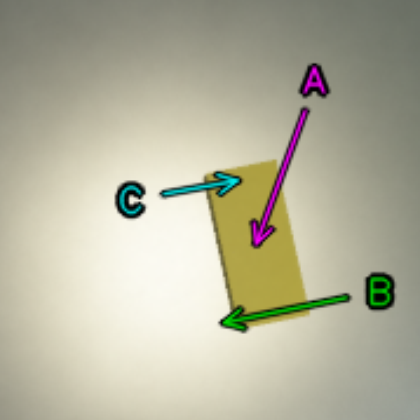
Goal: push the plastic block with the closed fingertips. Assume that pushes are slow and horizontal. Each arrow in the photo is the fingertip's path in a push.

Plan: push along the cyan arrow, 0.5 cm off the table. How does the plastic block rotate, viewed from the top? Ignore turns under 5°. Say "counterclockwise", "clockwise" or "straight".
clockwise
